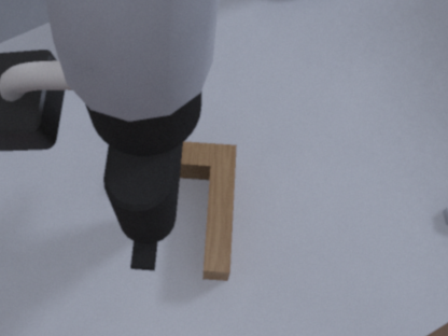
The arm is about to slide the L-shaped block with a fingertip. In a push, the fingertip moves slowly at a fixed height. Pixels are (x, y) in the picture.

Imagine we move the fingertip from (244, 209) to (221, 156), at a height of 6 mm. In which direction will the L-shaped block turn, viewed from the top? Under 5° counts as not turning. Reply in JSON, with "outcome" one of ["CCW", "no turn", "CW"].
{"outcome": "CCW"}
